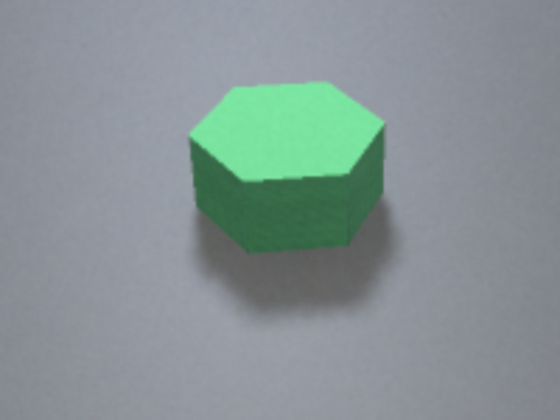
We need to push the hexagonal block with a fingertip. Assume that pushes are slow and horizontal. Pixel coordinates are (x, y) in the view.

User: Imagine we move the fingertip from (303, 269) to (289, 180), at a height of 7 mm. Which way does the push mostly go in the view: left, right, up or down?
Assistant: up

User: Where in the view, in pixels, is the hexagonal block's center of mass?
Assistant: (289, 164)

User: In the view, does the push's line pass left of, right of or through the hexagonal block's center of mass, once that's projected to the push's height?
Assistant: Through it

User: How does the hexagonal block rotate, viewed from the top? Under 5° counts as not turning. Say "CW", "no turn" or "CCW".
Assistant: no turn
